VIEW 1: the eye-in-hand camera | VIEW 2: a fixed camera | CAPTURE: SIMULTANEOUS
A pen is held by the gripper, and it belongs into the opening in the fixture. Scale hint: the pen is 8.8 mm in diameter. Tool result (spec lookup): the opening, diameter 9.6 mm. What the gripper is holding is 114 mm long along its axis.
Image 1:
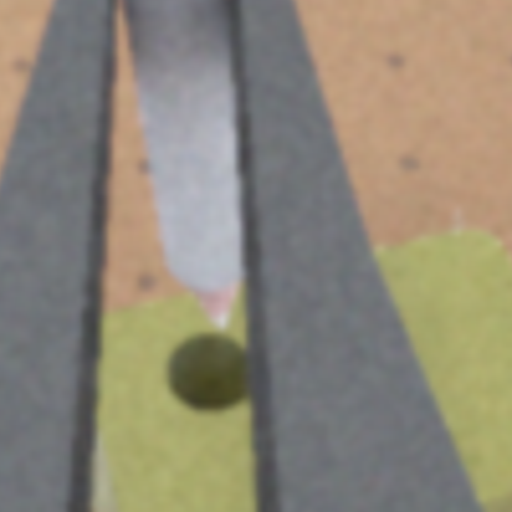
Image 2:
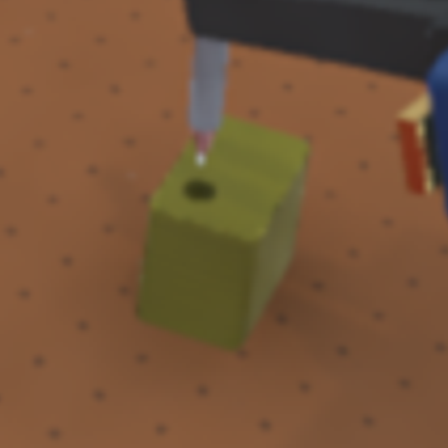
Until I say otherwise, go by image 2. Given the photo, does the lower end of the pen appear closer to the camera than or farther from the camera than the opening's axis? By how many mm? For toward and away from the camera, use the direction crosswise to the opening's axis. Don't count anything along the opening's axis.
1.4 mm farther
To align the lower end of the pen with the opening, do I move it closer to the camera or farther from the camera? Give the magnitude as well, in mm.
1.4 mm closer
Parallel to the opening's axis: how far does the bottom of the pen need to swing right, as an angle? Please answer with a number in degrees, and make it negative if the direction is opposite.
-2
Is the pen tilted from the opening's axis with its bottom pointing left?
no
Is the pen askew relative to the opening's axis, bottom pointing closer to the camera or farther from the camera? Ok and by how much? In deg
5° farther
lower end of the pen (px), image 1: [220, 323]
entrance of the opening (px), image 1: [209, 372]
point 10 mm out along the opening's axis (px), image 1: [211, 324]
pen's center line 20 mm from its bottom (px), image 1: [205, 217]
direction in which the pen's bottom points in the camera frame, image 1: [0.09, 0.68, 0.73]
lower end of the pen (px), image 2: [201, 162]
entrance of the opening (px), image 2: [199, 190]
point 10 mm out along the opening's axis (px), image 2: [203, 160]
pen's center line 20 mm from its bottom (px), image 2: [206, 103]
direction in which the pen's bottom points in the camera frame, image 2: [-0.05, 0.84, 0.55]
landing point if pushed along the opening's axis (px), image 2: [197, 187]
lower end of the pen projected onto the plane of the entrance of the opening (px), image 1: [218, 361]
